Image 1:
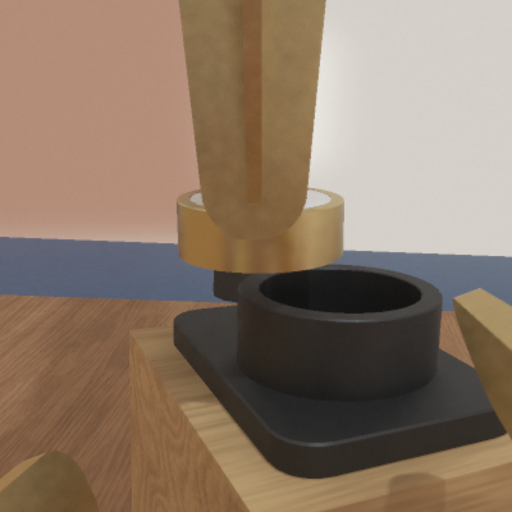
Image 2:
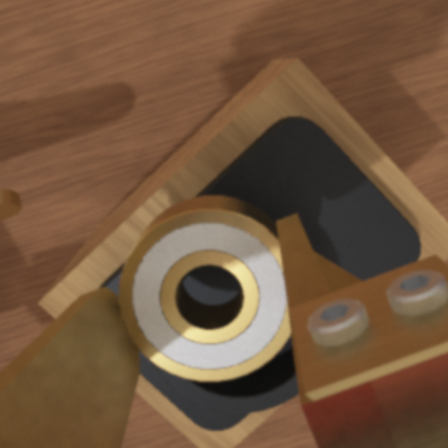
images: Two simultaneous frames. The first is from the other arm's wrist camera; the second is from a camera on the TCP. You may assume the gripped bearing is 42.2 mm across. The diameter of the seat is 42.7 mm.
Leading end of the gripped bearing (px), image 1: x=261, y=250
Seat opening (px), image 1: x=340, y=288
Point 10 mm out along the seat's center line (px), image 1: x=342, y=251
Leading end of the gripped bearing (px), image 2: x=213, y=275
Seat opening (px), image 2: x=241, y=328
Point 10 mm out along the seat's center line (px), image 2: x=242, y=346
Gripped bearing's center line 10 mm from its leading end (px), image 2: x=210, y=290
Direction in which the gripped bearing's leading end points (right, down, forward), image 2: [-0.02, -0.14, 0.99]
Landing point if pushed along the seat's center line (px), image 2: x=214, y=262
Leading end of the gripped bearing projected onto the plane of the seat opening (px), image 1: x=260, y=286
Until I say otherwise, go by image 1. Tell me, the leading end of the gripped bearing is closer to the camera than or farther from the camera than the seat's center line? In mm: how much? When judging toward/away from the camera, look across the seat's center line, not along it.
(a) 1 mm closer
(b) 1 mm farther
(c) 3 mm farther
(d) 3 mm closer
a
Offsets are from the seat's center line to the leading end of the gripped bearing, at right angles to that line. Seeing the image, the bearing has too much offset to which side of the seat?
The left
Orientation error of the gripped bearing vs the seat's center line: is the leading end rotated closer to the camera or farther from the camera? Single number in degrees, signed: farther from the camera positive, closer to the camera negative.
2
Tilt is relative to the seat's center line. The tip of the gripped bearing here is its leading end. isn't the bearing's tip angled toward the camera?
no
